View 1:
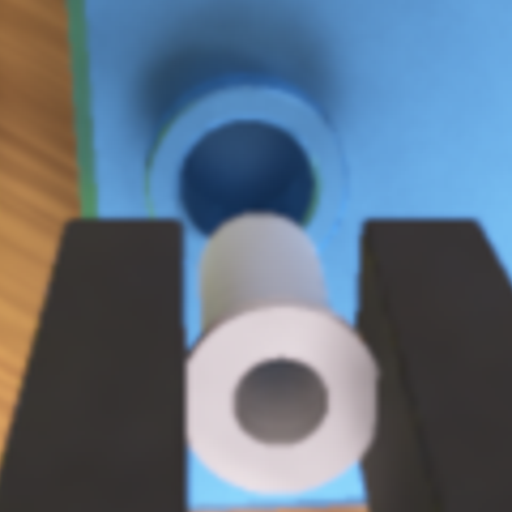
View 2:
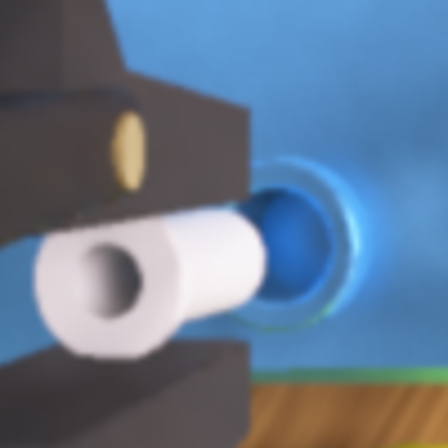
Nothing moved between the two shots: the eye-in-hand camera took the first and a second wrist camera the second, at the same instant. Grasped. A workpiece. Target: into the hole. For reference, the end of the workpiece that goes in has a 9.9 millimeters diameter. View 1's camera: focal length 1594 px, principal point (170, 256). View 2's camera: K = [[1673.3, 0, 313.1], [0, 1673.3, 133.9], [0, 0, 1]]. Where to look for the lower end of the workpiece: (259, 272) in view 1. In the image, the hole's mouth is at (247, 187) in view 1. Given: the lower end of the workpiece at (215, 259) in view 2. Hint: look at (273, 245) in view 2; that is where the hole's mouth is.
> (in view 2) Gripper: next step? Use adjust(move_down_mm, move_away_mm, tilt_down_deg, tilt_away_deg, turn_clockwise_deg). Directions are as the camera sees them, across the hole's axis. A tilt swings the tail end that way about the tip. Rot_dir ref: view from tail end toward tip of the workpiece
adjust(-0.2, 1.0, 0, 0, 0)
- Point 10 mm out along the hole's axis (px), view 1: (252, 218)
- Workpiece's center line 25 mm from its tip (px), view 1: (279, 396)
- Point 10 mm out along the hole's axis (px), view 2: (243, 251)
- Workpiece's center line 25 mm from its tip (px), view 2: (112, 280)
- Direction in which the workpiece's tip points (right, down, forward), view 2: [0.29, 0.00, 0.96]
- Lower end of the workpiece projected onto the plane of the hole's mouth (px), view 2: (282, 245)
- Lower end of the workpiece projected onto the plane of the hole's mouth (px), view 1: (247, 197)
